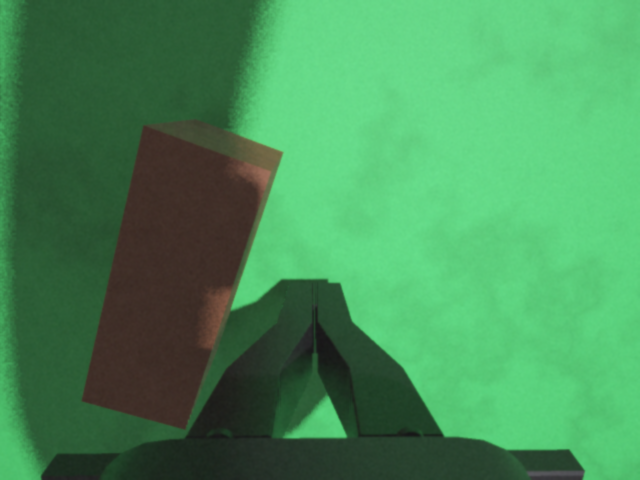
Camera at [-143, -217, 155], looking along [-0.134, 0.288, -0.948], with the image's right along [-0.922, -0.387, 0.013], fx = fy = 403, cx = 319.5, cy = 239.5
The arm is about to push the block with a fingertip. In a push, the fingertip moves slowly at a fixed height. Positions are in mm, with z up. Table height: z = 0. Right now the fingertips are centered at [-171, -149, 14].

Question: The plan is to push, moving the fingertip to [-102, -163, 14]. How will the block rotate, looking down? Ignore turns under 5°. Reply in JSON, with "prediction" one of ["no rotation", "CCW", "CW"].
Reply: {"prediction": "CCW"}
